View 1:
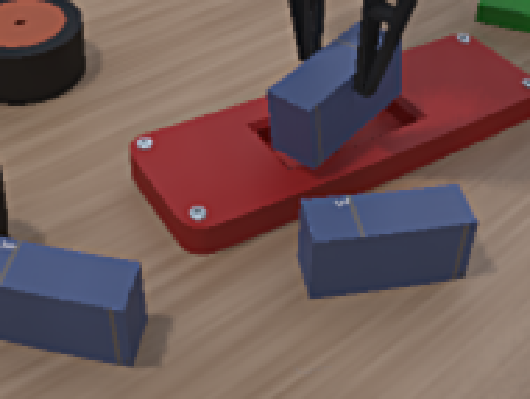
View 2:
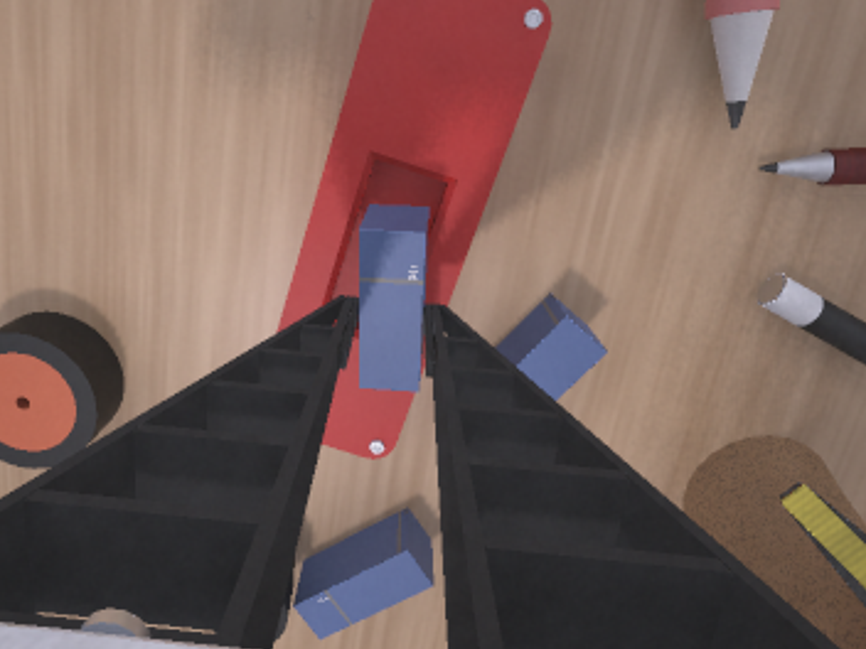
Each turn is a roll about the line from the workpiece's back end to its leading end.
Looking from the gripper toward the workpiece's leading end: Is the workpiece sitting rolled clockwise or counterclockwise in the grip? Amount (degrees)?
3.5 degrees counterclockwise
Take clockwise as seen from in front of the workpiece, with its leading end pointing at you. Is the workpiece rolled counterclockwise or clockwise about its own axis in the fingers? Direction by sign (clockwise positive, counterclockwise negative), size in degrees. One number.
3.5
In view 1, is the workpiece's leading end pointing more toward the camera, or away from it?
Away
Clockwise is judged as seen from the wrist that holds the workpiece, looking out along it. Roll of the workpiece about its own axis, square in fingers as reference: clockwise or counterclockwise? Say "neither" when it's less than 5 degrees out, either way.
neither
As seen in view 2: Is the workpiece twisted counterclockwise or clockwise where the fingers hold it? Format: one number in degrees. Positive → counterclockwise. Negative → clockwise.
3.5
